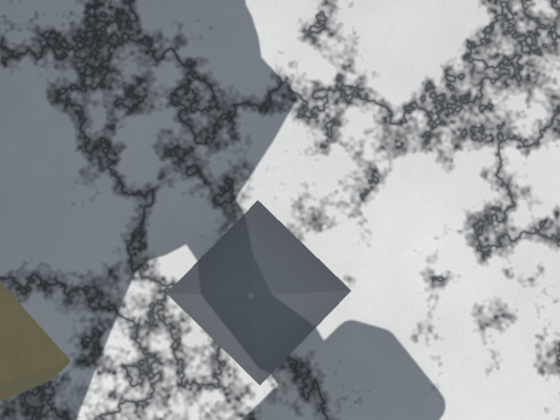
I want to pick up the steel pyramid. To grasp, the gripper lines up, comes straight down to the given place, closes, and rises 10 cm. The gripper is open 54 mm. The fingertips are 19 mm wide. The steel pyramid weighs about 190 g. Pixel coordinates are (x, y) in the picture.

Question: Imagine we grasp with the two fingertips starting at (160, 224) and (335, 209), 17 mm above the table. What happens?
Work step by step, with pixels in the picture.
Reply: Way in: clear.
The fingers overlap it by 3 mm from their tips.
They meet a corner or a slope.
That's too steep for friction to hold.
Answer: It slips out of the fingers as they lift.
